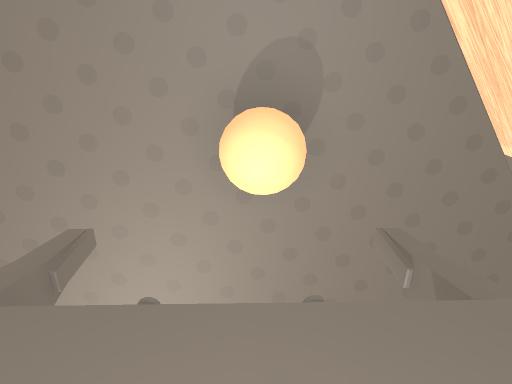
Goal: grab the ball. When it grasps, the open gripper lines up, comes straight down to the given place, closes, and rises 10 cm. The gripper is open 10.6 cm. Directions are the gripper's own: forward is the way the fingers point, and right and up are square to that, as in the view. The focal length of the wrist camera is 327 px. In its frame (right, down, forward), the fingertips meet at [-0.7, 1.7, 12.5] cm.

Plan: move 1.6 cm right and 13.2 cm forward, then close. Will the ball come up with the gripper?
Yes.

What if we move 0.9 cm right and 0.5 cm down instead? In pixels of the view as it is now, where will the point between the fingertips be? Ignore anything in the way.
[260, 248]

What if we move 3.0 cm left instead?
[157, 236]

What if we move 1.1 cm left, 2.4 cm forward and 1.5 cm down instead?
[215, 238]
